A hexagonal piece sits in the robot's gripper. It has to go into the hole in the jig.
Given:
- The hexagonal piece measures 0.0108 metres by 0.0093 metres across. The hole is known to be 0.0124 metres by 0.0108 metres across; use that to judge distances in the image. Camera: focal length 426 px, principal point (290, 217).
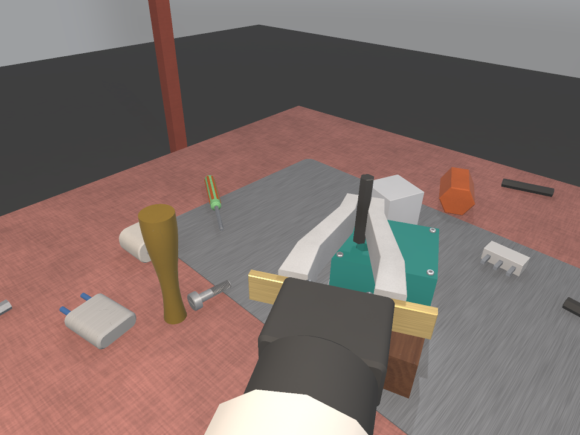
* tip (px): (359, 240)
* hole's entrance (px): (363, 246)
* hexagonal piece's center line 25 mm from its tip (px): (362, 214)
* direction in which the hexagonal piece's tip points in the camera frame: [-0.02, 0.84, 0.54]
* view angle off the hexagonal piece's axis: 55 degrees
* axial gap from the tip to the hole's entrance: 5.0 mm
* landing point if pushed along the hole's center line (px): (358, 245)
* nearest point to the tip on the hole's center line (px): (363, 241)
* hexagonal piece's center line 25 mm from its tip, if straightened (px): (362, 214)
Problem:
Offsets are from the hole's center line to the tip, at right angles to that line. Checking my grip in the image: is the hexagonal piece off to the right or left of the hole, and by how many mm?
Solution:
Left, 3.8 mm
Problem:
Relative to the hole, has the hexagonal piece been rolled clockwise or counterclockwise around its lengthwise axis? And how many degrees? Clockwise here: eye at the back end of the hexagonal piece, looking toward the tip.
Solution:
Unclear from this view: probably between 24 degrees clockwise and 7 degrees counterclockwise. A closer look or another angle would help.
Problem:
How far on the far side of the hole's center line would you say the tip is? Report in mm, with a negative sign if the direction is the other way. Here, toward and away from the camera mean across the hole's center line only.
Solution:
0.7
